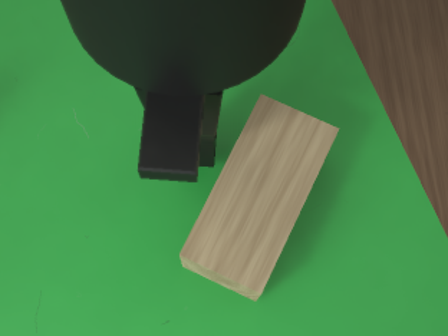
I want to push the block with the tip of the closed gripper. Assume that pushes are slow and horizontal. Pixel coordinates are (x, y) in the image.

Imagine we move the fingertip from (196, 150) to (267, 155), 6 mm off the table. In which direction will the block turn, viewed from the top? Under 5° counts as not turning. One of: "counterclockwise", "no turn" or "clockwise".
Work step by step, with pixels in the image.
In the image, it goes mostly right.
The center of mass is at (258, 200). Projected to the push's height, it's at (256, 204).
The push's line passes above the center of mass.
Pushing right, above the center of mass, turns it clockwise.
Answer: clockwise
